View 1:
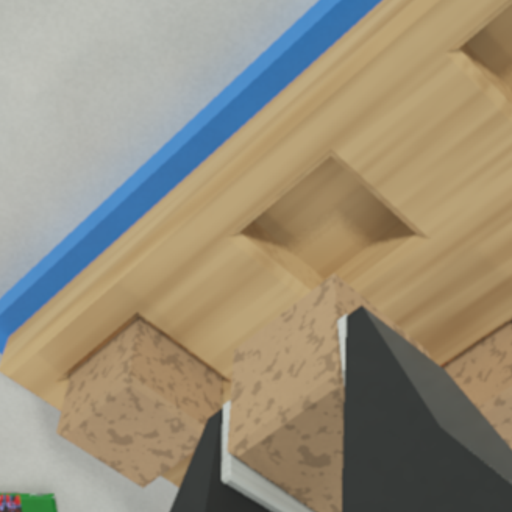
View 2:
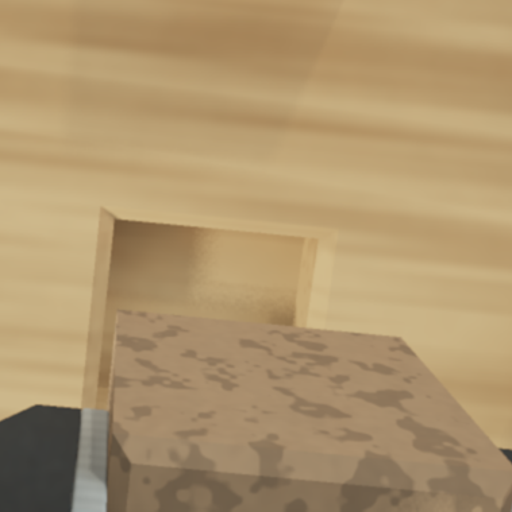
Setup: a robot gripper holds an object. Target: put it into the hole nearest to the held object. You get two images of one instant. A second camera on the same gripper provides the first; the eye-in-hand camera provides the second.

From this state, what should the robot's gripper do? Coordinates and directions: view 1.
It's lined up and straight, so guide it straight in.
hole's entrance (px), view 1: [328, 238]
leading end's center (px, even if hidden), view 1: [331, 346]
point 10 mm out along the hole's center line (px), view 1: [329, 274]
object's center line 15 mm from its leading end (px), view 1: [333, 419]
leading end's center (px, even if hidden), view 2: [240, 449]
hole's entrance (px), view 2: [206, 331]
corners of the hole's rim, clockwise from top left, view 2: [114, 221], [321, 241], [294, 436], [94, 417]
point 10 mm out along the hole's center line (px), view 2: [215, 366]
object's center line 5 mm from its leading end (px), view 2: [248, 482]
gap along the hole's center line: 0.0271 m
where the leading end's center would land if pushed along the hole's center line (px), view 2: [207, 329]
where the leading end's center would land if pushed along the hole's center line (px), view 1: [328, 239]
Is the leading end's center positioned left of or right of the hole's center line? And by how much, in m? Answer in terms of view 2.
0.0002 m right
